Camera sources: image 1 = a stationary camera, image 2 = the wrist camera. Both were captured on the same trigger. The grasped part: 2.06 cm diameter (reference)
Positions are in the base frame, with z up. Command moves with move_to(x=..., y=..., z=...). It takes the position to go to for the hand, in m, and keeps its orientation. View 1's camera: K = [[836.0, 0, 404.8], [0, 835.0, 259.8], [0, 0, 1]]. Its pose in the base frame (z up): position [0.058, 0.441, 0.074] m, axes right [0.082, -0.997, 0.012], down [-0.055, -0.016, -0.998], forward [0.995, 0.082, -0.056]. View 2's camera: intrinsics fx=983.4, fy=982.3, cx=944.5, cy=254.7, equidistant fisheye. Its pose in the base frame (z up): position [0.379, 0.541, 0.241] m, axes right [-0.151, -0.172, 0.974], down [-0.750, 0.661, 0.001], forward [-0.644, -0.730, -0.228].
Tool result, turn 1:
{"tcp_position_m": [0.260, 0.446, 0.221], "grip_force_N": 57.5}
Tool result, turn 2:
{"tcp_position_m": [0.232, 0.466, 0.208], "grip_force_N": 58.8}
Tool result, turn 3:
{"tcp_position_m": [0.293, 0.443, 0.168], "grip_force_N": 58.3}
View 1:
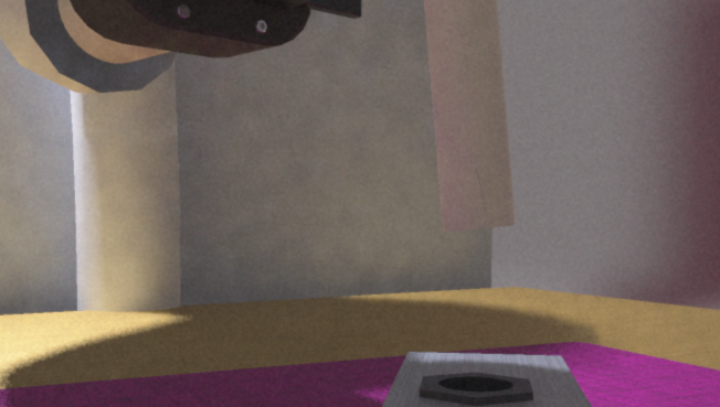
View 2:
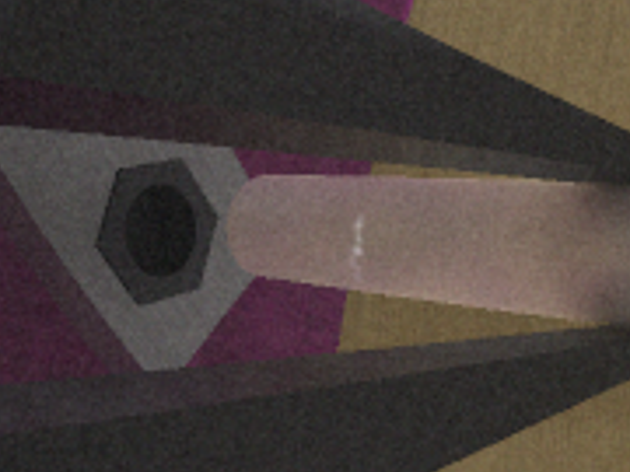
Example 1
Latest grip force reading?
58.3 N
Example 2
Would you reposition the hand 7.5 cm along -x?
move_to(x=0.218, y=0.443, z=0.168)
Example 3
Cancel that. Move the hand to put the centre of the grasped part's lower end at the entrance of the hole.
move_to(x=0.293, y=0.443, z=0.123)
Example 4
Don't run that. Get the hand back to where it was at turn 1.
move_to(x=0.260, y=0.446, z=0.221)
